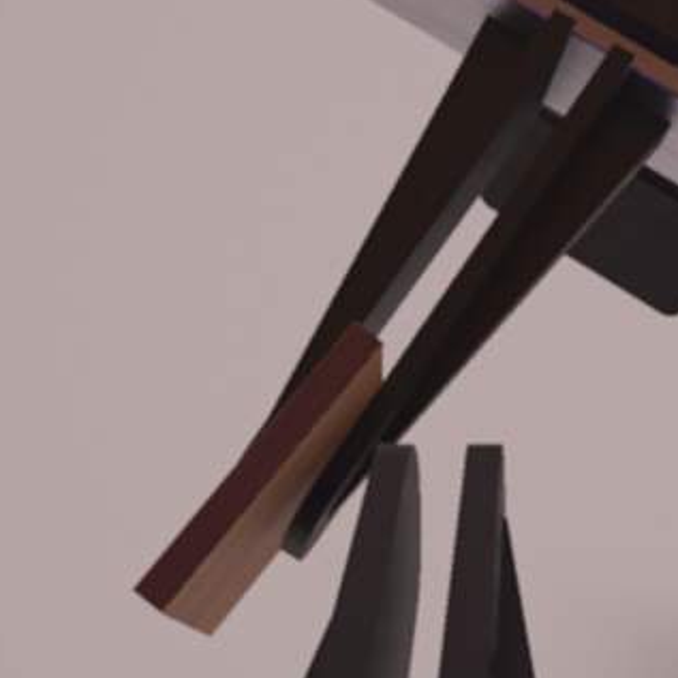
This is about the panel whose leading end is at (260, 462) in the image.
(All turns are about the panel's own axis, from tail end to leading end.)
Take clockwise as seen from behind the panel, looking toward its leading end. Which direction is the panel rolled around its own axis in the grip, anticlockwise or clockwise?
Anticlockwise
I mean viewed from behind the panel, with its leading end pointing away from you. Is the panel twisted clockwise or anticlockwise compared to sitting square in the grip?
Anticlockwise
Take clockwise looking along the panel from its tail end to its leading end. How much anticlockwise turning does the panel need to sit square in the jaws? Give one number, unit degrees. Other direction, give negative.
-6
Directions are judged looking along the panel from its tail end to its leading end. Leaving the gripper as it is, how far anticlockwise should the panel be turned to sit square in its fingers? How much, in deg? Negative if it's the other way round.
-6
